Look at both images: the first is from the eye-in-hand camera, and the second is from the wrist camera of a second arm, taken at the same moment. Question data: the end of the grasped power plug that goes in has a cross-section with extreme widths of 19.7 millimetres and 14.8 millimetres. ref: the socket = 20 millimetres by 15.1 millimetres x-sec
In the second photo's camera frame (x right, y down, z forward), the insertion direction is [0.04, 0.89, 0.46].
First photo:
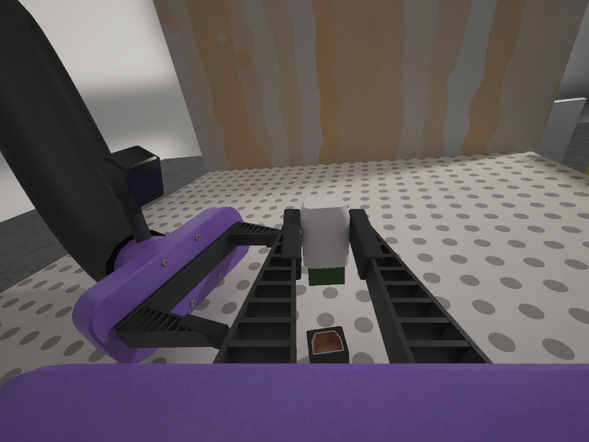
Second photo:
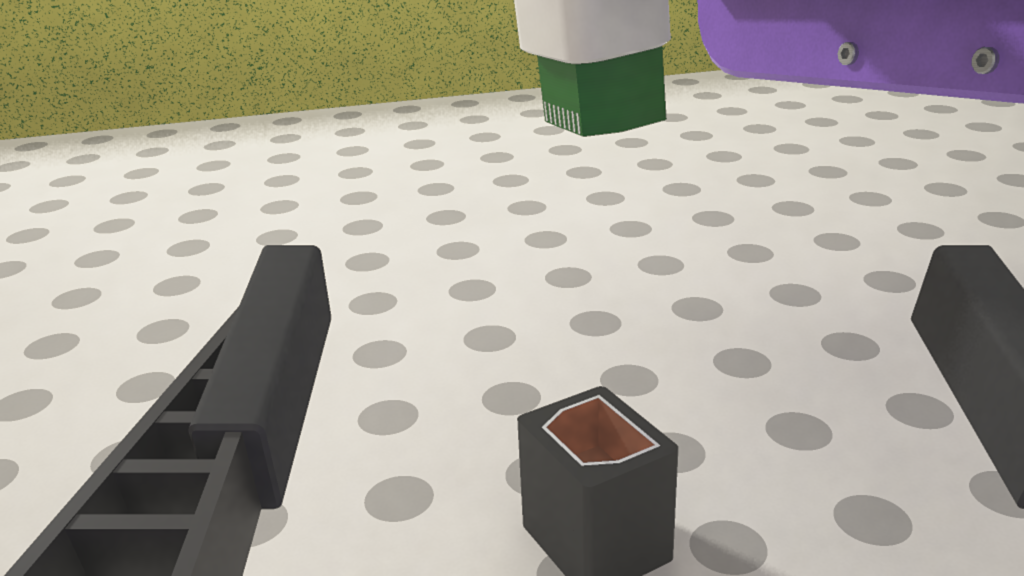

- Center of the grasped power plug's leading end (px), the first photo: (325, 276)
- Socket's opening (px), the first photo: (326, 341)
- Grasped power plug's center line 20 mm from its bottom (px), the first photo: (324, 247)
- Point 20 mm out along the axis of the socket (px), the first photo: (324, 323)
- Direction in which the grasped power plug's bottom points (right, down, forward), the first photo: [0.07, 0.91, 0.42]
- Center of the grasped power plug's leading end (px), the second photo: (599, 120)
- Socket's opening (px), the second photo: (595, 432)
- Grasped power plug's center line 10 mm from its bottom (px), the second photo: (594, 63)
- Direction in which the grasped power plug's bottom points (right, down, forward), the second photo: [0.13, 0.89, 0.43]
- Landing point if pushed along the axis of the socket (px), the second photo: (600, 418)
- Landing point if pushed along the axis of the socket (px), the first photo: (332, 345)
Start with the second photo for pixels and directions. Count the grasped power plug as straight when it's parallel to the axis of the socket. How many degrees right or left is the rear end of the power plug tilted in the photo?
5° left.
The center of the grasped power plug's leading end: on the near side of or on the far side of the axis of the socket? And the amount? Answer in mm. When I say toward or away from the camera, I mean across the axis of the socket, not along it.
4.8 mm to the far side
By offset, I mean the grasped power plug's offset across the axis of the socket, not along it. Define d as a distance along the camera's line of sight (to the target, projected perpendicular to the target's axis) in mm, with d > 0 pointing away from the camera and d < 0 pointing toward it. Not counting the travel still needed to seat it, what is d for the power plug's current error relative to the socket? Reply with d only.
4.8
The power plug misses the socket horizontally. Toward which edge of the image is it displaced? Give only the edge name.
right
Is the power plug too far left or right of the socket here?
right
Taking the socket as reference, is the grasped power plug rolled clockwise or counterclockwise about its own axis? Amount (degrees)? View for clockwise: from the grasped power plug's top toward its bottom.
4 degrees clockwise
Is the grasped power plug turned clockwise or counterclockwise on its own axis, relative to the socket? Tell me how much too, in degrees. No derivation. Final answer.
4 degrees clockwise
